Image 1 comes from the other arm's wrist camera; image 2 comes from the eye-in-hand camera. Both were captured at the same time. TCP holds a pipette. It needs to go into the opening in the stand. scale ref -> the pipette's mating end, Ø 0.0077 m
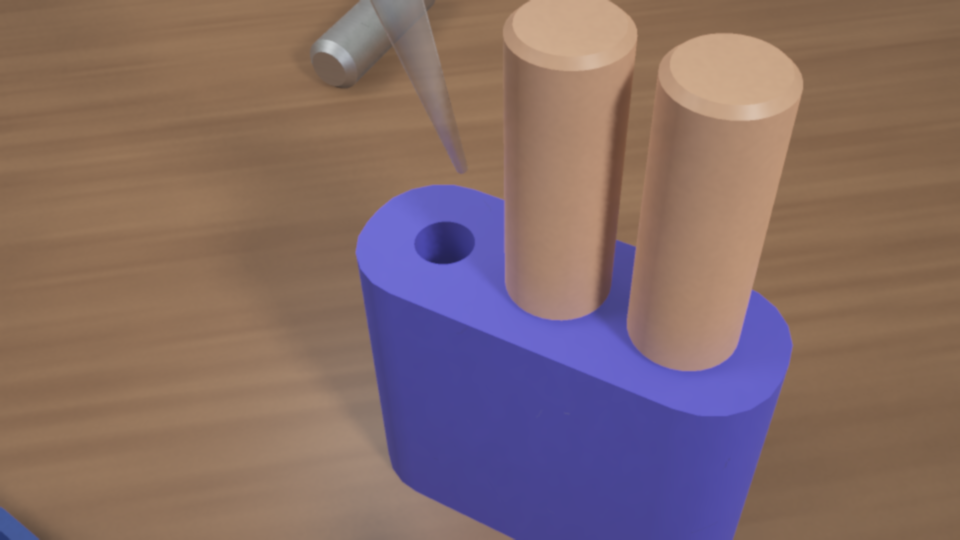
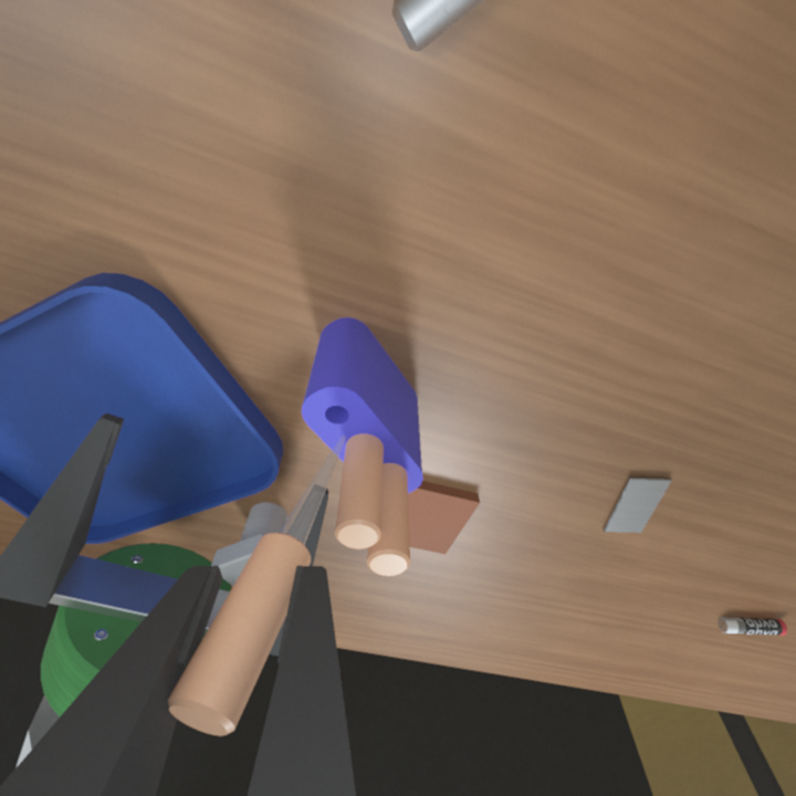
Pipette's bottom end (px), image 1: (462, 169)
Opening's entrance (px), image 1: (444, 242)
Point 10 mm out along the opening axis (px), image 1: (440, 187)
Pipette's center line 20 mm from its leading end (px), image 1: (417, 52)
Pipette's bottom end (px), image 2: (343, 437)
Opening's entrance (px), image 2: (336, 415)
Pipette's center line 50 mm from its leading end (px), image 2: (275, 569)
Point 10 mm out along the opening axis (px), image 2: (333, 434)
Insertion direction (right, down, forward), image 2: [0.00, -0.61, 0.79]
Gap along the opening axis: 12 mm
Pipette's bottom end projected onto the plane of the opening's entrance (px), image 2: (346, 414)
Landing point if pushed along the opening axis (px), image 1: (465, 233)
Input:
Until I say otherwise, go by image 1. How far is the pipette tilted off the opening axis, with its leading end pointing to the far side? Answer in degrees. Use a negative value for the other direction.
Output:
+5.7
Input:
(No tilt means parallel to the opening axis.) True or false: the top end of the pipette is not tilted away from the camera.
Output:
True
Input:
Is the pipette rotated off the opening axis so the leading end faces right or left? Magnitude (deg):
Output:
Right, 12.9 degrees
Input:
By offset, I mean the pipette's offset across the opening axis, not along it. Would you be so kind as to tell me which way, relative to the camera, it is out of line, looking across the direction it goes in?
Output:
Away from the camera
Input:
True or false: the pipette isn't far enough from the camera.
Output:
False
